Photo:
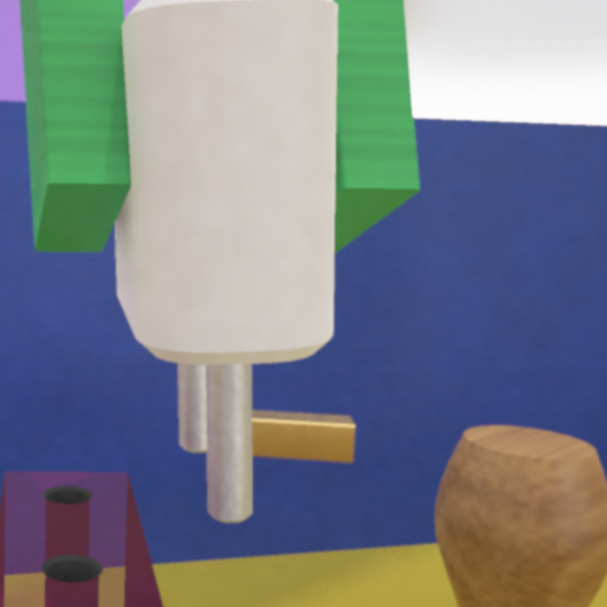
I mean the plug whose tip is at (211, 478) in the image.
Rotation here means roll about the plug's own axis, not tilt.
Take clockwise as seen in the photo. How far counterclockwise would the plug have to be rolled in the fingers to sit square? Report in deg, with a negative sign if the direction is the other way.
4
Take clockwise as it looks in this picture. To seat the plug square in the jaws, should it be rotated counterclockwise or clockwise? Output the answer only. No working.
counterclockwise
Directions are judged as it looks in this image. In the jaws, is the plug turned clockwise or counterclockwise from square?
clockwise
